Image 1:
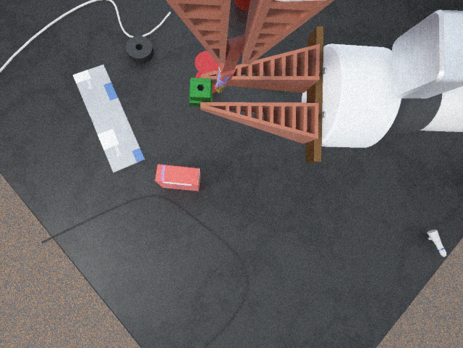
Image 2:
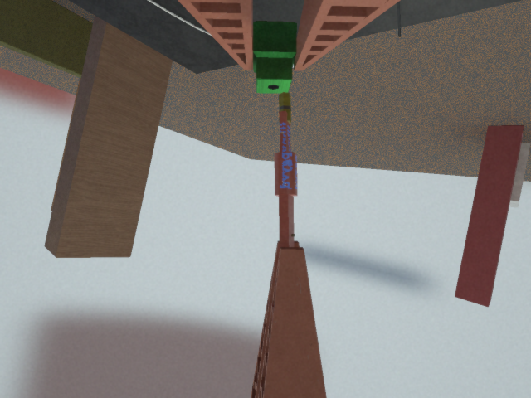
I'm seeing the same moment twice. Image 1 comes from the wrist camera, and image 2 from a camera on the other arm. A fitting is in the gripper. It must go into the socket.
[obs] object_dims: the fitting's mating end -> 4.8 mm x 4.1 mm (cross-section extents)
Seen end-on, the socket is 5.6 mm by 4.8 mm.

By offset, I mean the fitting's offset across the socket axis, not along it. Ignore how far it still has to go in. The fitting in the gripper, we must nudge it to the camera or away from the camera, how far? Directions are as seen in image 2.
Away from the camera, 13 mm.
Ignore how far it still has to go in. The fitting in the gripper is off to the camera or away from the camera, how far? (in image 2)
To the camera, 13 mm.
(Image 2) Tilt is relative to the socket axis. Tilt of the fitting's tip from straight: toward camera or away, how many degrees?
Away, 4.1°
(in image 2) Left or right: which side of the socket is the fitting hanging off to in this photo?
right
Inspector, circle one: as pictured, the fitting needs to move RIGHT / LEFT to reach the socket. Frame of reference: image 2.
Left
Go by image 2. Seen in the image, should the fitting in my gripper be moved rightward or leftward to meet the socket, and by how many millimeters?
Leftward, 5 mm
